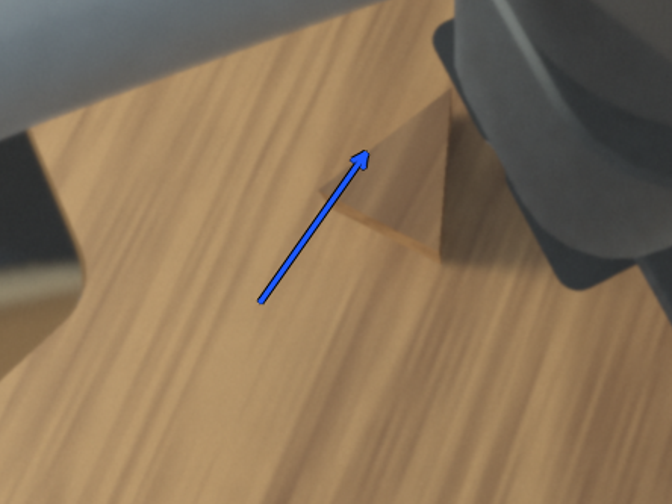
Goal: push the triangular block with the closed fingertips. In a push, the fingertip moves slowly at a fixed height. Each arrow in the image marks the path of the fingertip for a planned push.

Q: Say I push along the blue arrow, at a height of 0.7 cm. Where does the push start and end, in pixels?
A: From (260, 301) to (365, 153)

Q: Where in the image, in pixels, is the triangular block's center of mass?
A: (405, 185)

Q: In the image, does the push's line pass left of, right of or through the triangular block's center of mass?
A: Left of it

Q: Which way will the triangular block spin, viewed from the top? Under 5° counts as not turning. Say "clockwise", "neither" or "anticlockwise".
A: clockwise
